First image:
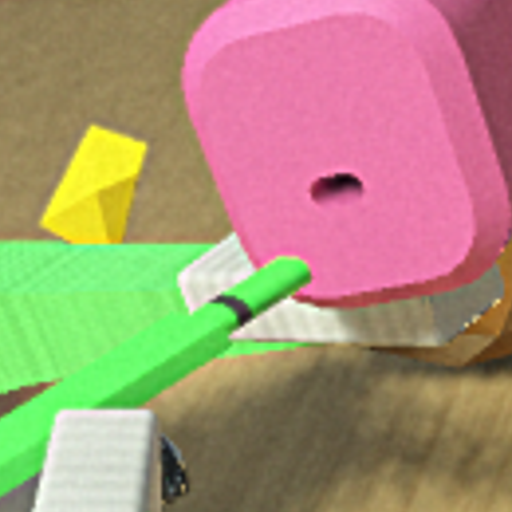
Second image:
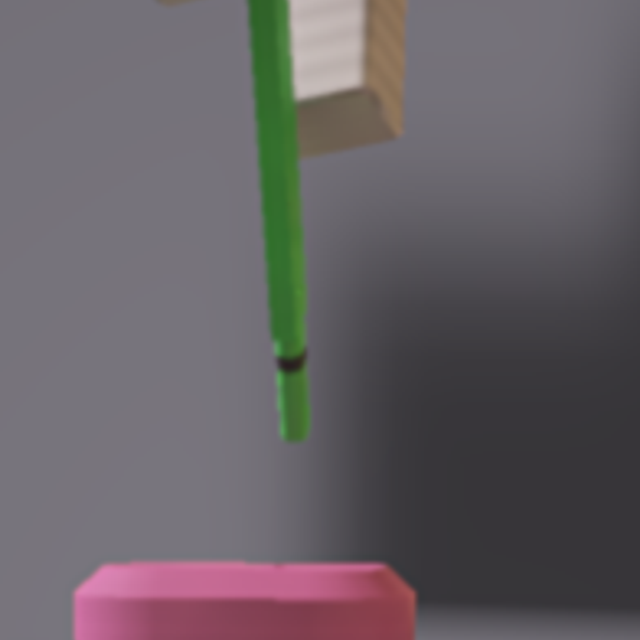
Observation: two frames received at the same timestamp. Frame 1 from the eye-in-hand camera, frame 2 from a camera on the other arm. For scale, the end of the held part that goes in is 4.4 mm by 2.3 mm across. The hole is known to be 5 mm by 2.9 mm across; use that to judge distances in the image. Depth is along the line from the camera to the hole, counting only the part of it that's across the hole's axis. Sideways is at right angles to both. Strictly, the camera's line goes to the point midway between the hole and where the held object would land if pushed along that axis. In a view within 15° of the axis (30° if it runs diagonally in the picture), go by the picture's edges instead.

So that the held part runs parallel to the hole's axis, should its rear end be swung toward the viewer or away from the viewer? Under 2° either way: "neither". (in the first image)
toward
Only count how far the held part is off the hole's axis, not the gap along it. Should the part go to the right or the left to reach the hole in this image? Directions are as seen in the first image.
The left
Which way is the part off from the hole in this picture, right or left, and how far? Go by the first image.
Right, 1.5 mm
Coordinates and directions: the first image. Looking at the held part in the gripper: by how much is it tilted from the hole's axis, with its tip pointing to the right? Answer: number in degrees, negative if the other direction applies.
16
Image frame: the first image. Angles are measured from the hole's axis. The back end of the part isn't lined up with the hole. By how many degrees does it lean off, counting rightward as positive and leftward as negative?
-16°
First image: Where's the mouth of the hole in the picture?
[336, 190]
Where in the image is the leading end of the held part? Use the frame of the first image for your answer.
[295, 269]
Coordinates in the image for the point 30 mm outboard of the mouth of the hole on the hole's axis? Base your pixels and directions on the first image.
[200, 355]
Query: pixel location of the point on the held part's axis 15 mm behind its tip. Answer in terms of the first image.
[155, 358]
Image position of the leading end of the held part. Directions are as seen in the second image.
[296, 432]
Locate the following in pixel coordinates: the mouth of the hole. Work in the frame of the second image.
[277, 566]
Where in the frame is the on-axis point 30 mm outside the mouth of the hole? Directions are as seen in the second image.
[275, 219]
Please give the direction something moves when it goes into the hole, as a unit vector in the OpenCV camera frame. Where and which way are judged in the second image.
[-0.01, 0.99, 0.13]
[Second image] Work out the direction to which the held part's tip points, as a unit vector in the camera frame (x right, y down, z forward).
[0.00, 0.80, 0.60]
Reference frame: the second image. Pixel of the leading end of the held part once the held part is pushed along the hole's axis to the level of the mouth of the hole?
[297, 566]
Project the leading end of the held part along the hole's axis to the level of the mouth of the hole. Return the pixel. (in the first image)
[344, 208]
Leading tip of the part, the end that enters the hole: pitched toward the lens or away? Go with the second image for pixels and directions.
Away
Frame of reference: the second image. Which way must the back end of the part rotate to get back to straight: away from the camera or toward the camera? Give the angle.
Away from the camera, 29°
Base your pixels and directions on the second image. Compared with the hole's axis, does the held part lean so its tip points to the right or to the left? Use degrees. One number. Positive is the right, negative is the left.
3
